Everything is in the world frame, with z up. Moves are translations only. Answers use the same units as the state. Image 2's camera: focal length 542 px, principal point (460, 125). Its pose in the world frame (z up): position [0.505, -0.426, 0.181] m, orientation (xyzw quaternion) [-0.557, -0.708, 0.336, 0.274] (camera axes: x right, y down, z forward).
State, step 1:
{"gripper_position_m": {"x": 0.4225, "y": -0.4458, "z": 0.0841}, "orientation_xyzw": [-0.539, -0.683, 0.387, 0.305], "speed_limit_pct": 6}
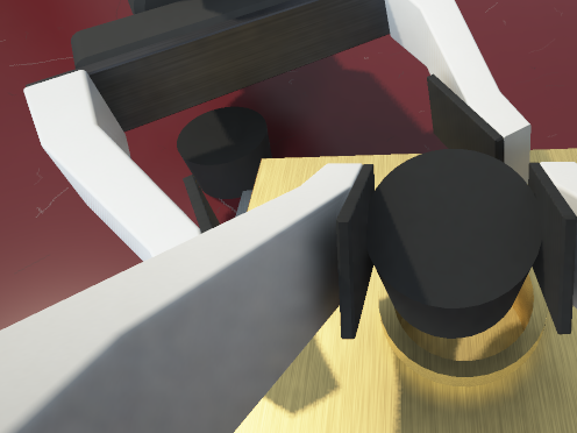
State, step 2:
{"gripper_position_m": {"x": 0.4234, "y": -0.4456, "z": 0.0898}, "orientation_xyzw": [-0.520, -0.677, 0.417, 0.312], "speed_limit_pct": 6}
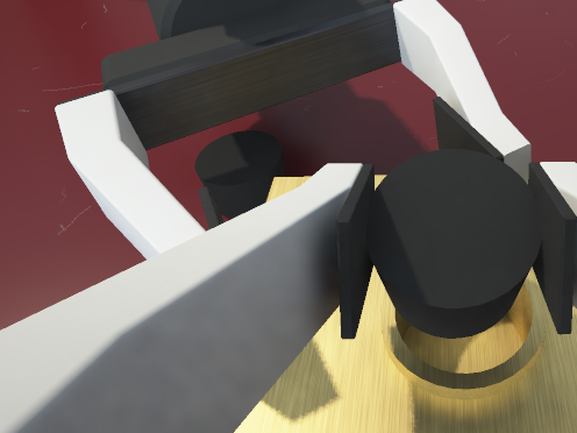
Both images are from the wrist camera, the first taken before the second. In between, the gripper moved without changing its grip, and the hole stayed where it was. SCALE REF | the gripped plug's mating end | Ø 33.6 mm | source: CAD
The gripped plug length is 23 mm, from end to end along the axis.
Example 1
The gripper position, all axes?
{"x": 0.4234, "y": -0.4456, "z": 0.0898}
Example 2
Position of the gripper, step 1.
{"x": 0.4225, "y": -0.4458, "z": 0.0841}
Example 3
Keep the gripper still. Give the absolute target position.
{"x": 0.4234, "y": -0.4456, "z": 0.0898}
